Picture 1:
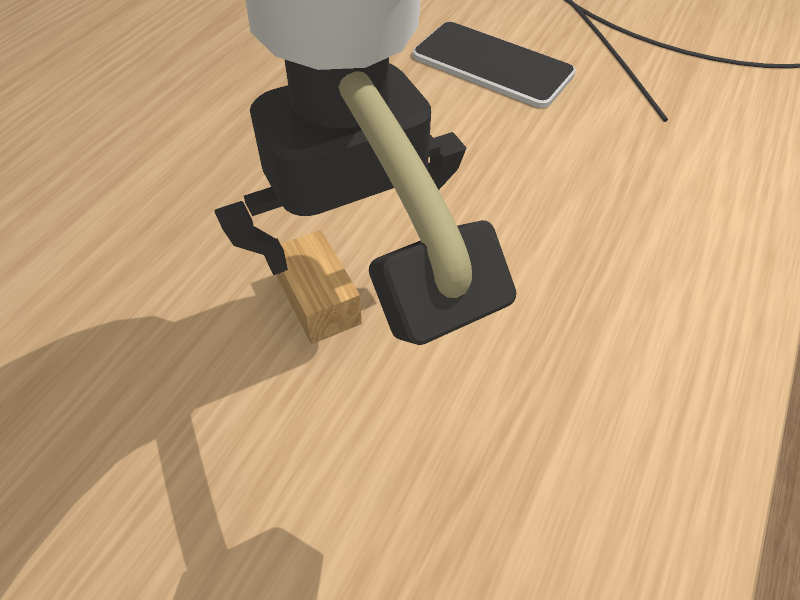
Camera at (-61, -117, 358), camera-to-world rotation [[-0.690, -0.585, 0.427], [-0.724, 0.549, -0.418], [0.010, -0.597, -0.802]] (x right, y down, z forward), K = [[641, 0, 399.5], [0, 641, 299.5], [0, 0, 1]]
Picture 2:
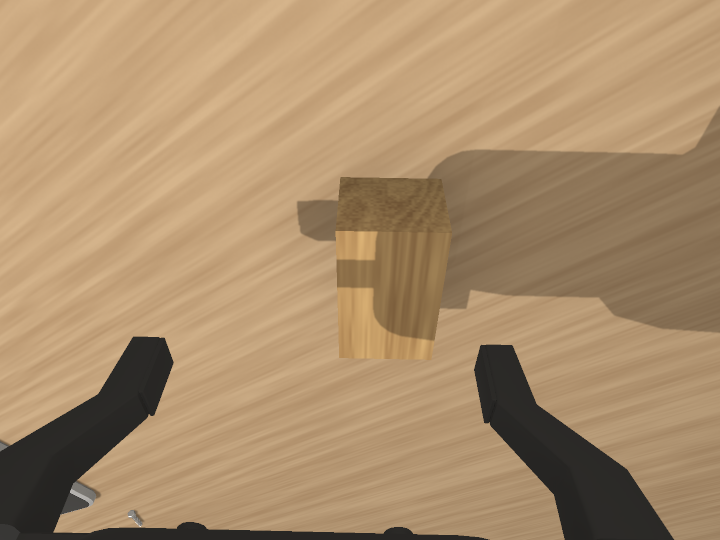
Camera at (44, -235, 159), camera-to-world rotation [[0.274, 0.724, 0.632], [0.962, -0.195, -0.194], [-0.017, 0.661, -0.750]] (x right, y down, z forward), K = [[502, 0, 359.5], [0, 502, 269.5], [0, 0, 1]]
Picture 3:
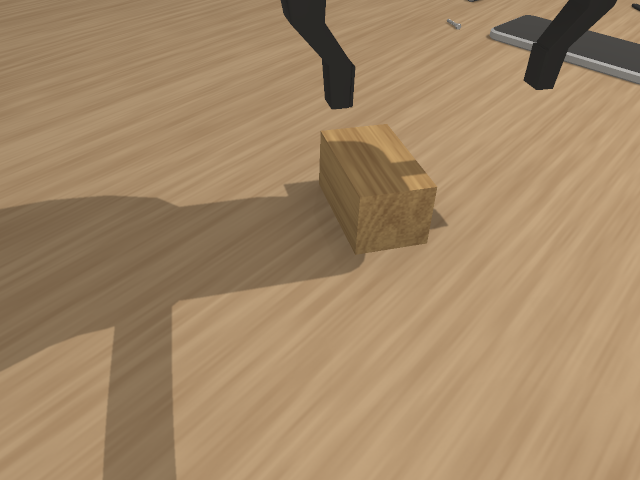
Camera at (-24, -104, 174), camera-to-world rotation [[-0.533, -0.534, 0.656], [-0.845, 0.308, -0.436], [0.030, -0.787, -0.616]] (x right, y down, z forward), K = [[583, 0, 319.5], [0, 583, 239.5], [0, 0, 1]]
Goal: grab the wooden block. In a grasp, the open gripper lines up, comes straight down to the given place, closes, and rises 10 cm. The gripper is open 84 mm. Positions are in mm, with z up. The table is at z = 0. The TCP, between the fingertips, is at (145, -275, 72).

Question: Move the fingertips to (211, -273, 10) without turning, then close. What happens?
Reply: The fingers miss it, and close on air.

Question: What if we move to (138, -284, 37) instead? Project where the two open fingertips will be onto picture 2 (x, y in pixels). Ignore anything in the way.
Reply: (169, 257) and (431, 263)

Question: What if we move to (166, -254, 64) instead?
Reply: (274, 362) and (551, 368)

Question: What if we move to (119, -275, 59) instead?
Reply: (132, 248) and (456, 255)

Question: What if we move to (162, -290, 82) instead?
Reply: (143, 424) and (437, 431)

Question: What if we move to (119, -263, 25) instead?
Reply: (209, 172) and (483, 178)

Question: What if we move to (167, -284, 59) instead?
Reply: (192, 367) and (453, 372)

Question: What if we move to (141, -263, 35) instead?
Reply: (232, 246) and (495, 252)

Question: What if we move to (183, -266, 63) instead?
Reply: (260, 397) and (515, 403)
